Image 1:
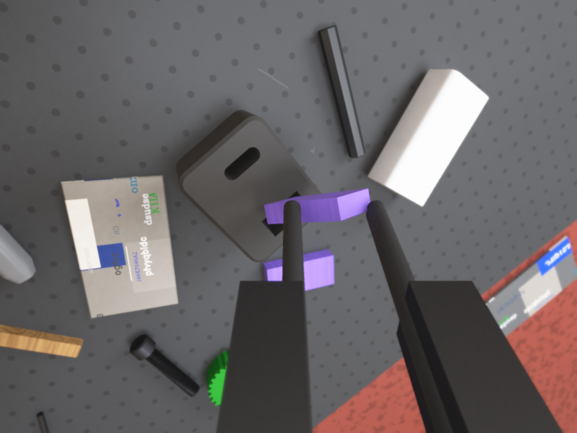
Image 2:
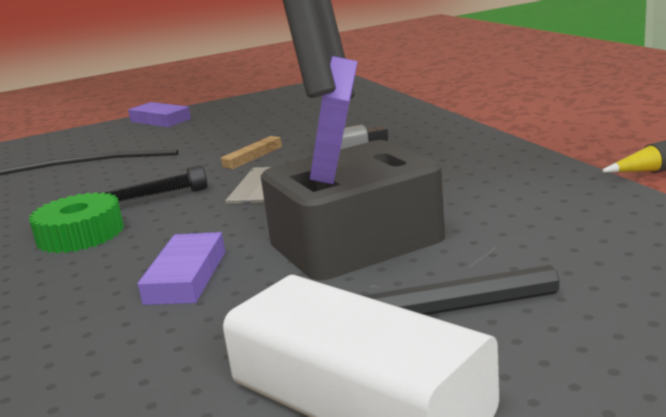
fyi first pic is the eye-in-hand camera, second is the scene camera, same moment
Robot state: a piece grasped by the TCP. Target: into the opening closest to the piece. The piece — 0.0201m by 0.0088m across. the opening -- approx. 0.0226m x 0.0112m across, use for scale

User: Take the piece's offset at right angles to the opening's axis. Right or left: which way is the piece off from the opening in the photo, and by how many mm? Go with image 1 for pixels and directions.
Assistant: Left, 3.8 mm

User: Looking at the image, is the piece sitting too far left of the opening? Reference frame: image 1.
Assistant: Yes

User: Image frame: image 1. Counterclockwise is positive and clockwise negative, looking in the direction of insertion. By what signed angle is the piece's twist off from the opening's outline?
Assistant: -36°

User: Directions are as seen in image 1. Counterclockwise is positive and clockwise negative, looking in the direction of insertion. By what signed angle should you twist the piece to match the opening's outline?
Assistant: +36°

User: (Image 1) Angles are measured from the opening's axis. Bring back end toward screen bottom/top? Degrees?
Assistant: Toward screen bottom, 18°

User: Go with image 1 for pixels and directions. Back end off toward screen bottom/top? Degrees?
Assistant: Toward screen top, 18°

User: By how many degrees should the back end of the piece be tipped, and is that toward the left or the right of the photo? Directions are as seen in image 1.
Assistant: 26°, toward the left.

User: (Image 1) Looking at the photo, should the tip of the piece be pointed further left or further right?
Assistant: It should be pointed further right.

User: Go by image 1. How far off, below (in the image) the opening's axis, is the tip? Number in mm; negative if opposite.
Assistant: -4.6

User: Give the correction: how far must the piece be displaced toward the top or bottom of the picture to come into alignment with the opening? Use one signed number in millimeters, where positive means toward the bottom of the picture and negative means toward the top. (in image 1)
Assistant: +4.6 mm

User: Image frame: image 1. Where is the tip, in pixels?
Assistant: (281, 209)

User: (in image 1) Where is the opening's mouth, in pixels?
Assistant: (285, 214)

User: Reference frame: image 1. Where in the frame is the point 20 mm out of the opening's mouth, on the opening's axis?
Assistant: (299, 229)

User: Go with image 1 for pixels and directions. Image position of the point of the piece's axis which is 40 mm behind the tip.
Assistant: (350, 204)

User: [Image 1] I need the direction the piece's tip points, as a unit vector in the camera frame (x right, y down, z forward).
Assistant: [-0.68, 0.04, 0.73]

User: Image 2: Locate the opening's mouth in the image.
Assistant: (313, 180)

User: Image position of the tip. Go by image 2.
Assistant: (325, 162)

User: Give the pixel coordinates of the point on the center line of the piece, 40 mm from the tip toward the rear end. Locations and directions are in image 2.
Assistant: (339, 82)

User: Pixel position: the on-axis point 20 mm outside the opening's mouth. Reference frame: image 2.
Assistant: (307, 129)

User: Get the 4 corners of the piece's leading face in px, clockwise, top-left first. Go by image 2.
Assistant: (319, 140), (341, 145), (333, 184), (309, 179)

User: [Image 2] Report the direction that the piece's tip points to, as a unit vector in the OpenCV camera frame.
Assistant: [-0.12, 0.62, 0.78]

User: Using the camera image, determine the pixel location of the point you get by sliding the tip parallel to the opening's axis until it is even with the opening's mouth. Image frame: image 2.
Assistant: (327, 176)

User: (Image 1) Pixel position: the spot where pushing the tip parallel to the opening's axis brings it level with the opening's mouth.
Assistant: (278, 206)
